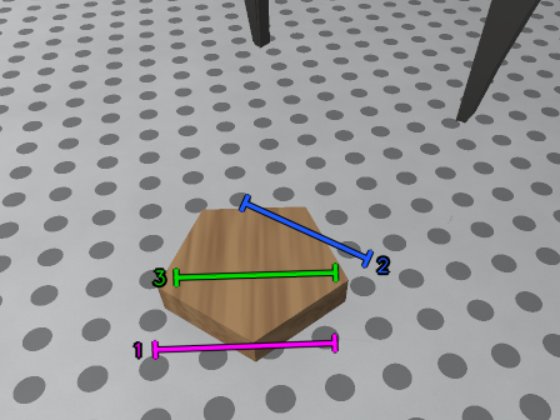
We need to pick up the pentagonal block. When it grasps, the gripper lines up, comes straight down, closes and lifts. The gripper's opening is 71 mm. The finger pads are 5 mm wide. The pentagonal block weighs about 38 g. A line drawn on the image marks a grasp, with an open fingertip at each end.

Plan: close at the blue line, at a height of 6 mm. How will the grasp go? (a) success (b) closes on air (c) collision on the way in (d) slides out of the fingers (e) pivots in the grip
d
